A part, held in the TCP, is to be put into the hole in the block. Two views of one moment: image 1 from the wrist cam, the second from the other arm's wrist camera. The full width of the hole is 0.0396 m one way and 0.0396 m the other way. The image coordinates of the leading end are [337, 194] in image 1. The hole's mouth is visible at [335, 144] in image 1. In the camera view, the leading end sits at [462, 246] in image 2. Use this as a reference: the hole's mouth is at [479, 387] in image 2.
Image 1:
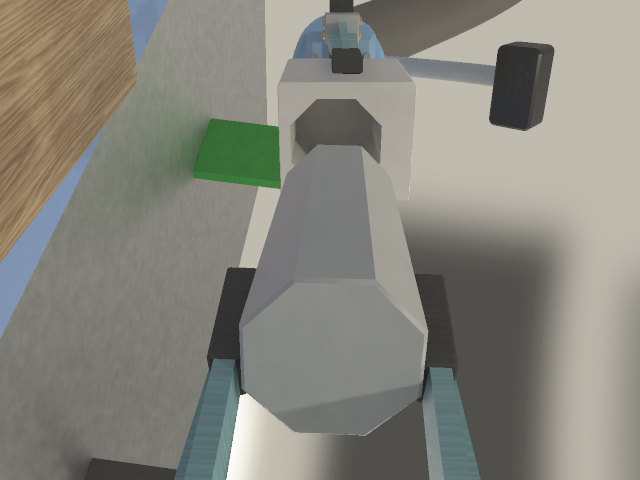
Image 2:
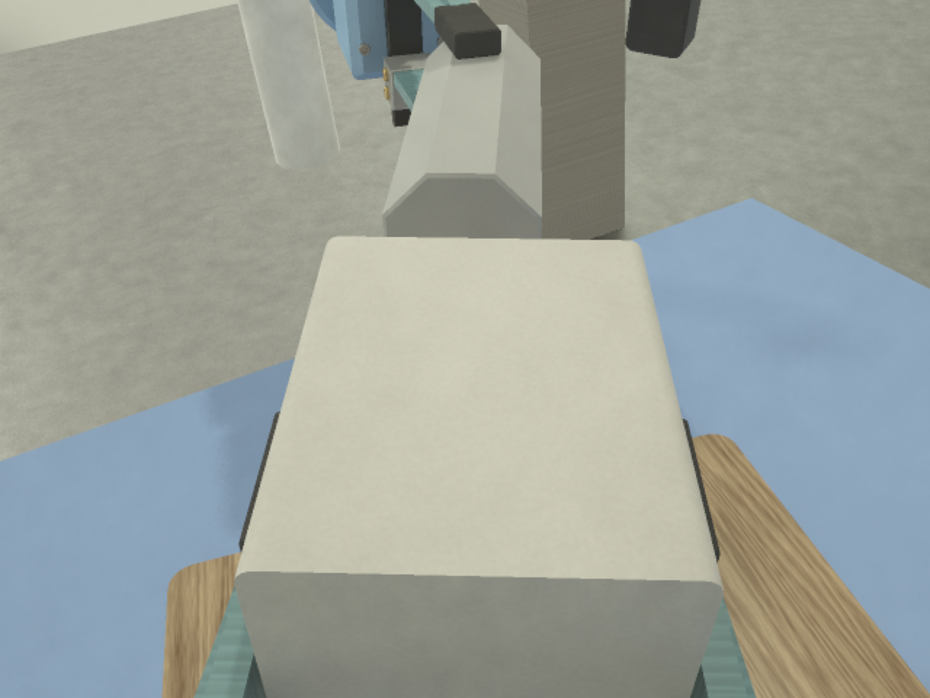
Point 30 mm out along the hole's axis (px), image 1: [336, 165]
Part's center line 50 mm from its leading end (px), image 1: [335, 249]
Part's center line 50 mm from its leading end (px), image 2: [474, 154]
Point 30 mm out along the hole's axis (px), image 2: [481, 295]
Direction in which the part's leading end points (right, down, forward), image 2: [-0.07, 0.61, -0.79]
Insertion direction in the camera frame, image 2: [-0.03, 0.64, -0.77]
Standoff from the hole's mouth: 49.2 mm
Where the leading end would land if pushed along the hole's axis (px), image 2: [454, 386]
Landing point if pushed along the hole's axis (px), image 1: [335, 154]
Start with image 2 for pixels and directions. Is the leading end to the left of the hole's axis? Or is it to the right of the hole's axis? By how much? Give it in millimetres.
Left, 4.7 mm
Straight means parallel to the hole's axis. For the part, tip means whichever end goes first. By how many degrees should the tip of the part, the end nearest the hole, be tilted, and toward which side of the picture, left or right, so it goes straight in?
2° to the right
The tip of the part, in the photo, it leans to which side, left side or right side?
left
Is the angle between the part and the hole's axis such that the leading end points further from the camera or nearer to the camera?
Nearer
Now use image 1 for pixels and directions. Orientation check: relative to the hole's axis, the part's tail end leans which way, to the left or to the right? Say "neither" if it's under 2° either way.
neither
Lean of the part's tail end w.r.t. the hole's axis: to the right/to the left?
Left
